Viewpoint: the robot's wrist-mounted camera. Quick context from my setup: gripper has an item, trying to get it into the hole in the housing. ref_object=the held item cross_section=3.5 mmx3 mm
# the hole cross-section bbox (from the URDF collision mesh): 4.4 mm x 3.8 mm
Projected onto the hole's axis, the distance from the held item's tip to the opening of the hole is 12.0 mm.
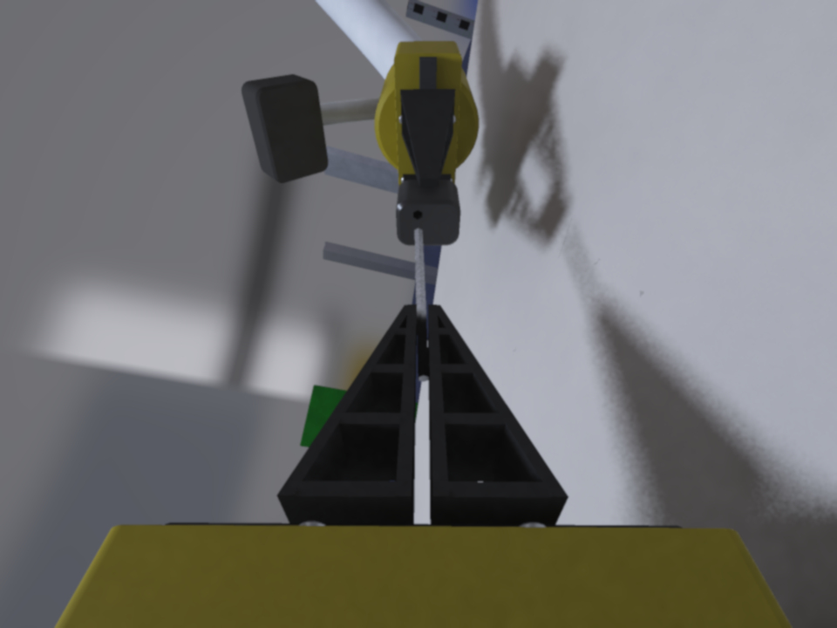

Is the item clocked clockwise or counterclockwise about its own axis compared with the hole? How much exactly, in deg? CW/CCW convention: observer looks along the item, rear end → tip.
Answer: Unclear from this view: somewhere between 21 degrees clockwise and 10 degrees counterclockwise. I'd look again from closer, or from another side.

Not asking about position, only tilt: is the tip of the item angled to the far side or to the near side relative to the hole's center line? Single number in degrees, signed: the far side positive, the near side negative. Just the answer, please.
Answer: -4

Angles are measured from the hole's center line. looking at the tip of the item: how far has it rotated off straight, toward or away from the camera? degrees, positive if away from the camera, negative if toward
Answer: -4°

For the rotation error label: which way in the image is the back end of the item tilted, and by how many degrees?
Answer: Right, 2°

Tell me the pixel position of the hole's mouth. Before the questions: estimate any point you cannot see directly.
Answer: (417, 214)

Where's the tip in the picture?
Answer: (418, 231)

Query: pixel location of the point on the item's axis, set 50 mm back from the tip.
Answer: (421, 328)

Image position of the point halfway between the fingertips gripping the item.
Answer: (422, 314)

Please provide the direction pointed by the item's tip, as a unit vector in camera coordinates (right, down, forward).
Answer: [-0.02, -0.72, 0.69]

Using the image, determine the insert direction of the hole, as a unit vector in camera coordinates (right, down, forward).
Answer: [0.01, -0.67, 0.75]

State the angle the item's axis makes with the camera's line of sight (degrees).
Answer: 35 degrees

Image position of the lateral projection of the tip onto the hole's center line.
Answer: (417, 230)

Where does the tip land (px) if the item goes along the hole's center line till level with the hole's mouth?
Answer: (418, 216)

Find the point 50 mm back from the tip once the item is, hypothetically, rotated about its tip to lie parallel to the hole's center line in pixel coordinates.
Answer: (417, 319)
